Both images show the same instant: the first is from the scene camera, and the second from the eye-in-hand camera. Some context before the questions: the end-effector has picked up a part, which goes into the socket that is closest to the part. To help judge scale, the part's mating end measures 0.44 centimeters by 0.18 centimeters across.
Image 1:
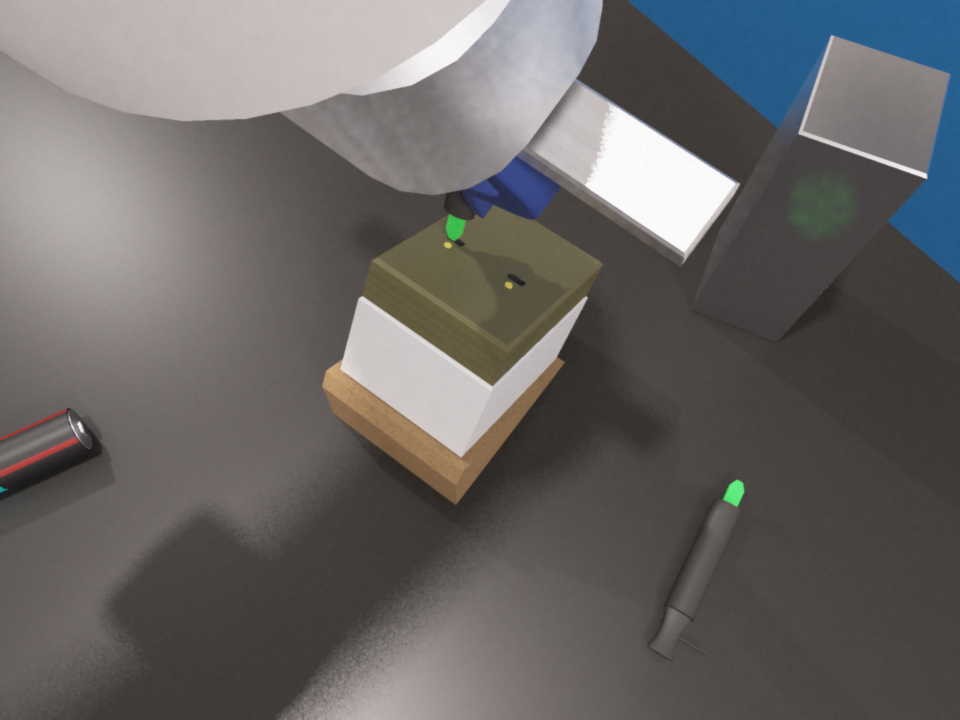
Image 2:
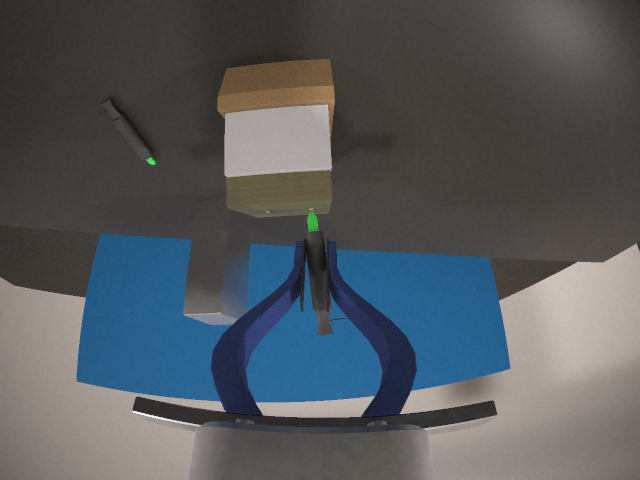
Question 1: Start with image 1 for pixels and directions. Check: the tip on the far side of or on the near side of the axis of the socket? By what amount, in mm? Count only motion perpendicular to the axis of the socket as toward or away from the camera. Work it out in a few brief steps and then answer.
Image 1: tip at (452, 238), socket at (456, 240)
Image 2: tip at (311, 212), socket at (311, 209)
Let g be the gap along the axis, d the offset away from image 1's camera, and s the offset to the right in image 1
s ≈ -1.1 mm
In image 1 it looks 0.0 mm out along the axis: 0.84 g + 0.55 d = 0.0
In image 2 it looks 1.4 mm out along the axis: 1.0 g + 0.08 d + 0.04 s = 1.4
Solving: g = 1.6 mm, d = -2.5 mm
=> Near side, 2.5 mm
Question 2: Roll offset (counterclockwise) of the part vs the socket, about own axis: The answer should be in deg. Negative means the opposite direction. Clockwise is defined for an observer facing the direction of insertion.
-4
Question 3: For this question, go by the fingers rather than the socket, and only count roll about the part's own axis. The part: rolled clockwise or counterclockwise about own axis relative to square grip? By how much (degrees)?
Clockwise, 4 degrees
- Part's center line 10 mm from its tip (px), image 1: (460, 206)
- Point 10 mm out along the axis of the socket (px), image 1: (466, 209)
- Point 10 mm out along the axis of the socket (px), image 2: (312, 231)
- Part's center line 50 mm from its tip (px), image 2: (323, 321)
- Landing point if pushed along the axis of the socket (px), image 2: (311, 209)
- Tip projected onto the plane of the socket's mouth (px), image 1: (450, 243)
